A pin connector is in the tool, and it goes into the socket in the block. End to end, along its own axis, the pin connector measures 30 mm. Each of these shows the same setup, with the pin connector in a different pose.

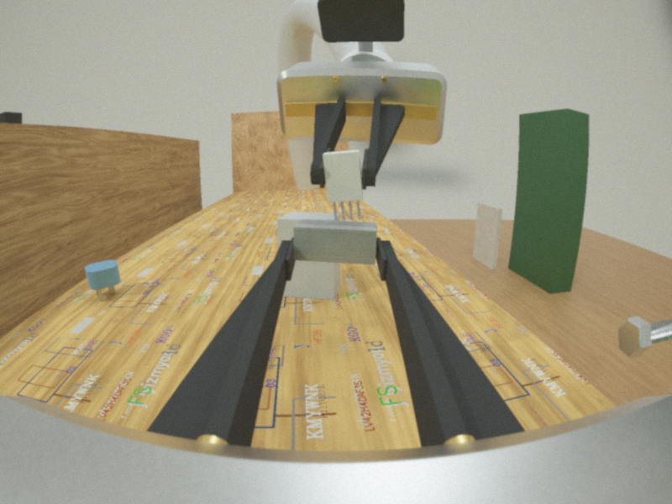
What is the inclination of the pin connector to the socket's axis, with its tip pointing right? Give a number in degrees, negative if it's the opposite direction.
6.8
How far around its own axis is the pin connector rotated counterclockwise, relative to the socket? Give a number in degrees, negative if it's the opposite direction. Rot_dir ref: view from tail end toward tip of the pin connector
0.0

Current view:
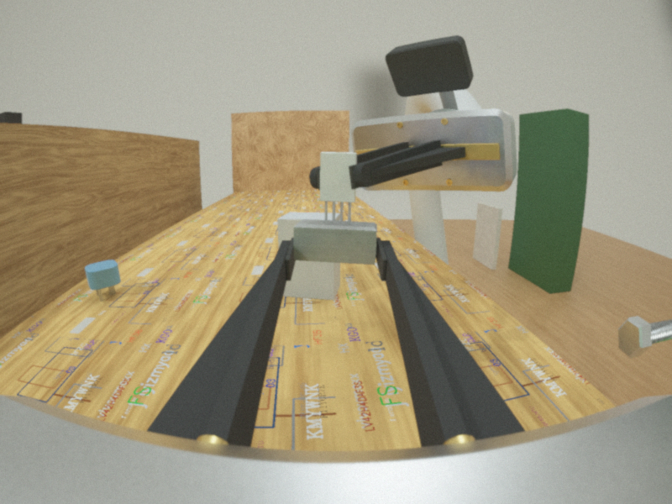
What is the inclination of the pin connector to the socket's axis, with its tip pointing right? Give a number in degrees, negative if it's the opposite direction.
0.3
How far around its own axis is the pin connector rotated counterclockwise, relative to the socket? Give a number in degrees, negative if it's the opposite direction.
-2.0

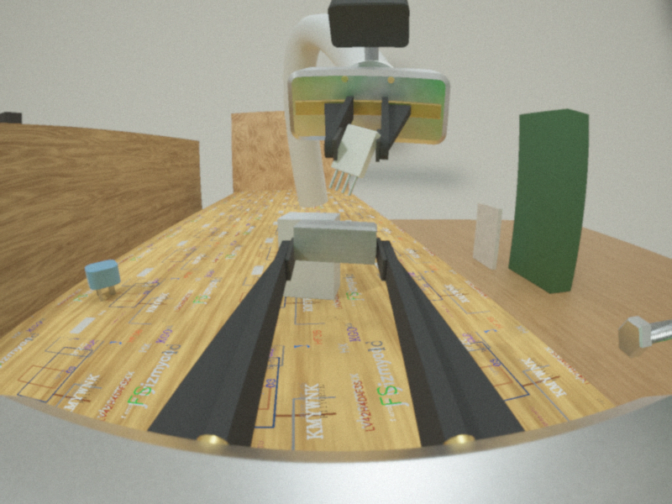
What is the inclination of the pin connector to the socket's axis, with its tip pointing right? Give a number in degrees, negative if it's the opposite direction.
-20.3
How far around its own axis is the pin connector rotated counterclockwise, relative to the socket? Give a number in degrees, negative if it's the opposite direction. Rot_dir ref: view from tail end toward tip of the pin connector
-25.1

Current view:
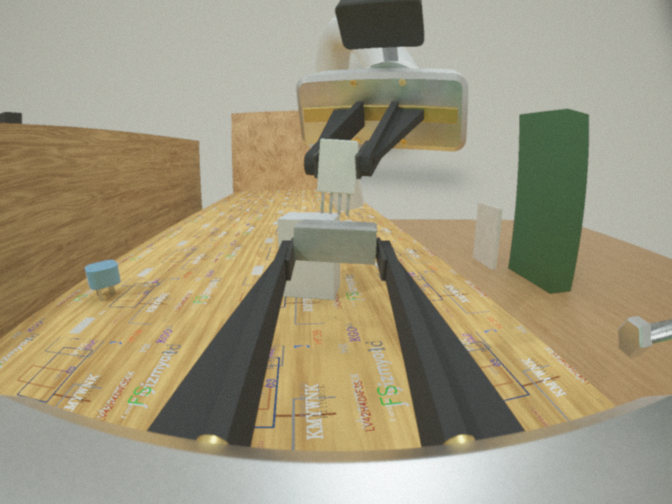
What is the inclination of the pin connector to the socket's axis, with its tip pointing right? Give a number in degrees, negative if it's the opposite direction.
-2.9
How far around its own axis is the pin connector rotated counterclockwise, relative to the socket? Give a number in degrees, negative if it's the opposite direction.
2.3

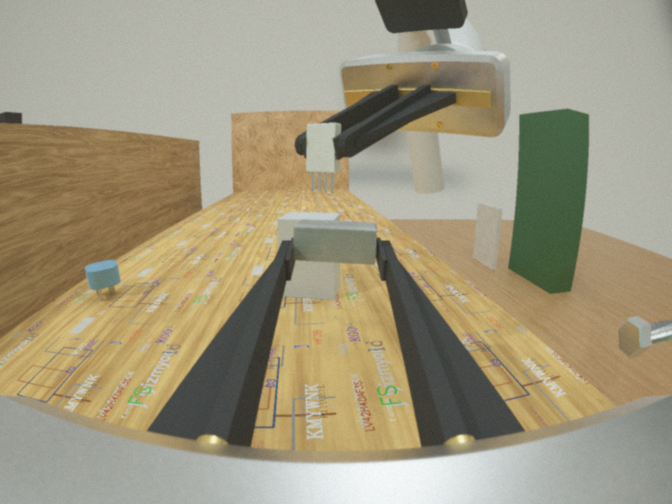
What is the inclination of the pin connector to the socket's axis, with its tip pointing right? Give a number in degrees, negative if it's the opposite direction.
0.0
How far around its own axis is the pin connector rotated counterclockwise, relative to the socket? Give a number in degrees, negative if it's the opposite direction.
-26.2

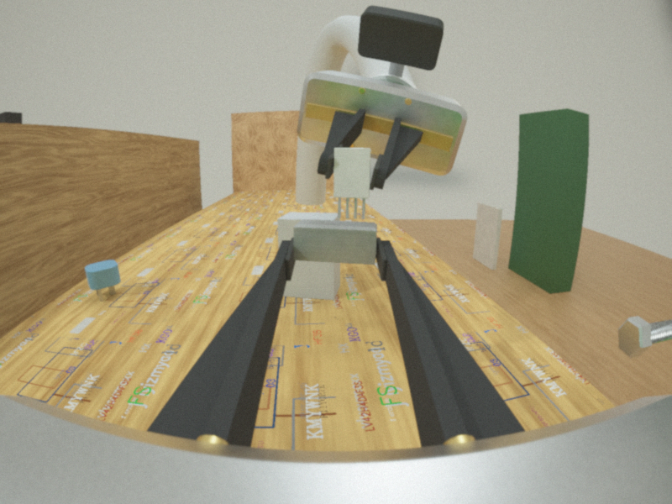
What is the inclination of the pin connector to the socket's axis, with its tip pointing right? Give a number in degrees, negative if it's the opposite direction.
0.3
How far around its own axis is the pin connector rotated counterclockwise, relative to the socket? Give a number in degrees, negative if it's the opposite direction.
-0.5

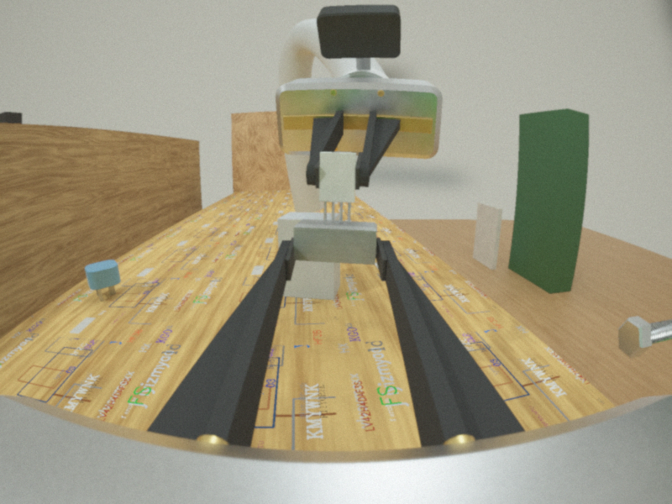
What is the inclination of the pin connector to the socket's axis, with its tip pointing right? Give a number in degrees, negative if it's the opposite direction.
0.0
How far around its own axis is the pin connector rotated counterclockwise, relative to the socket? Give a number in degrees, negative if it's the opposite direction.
0.0

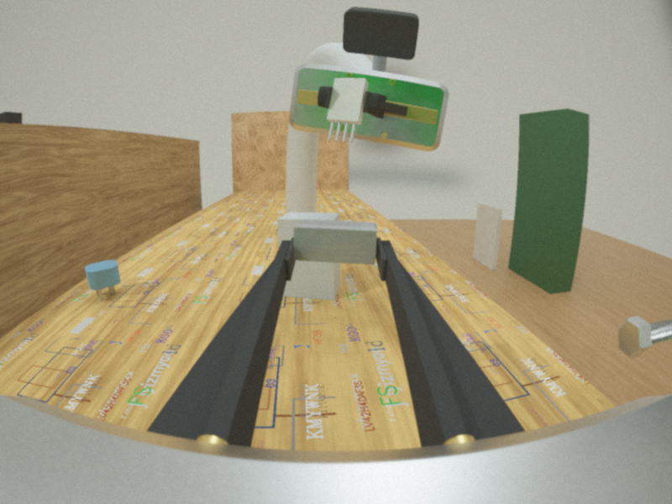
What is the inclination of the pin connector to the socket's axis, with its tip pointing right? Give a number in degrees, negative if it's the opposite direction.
-8.9
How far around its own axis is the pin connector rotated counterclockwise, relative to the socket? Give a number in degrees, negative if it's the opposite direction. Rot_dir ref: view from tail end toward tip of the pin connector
-15.0
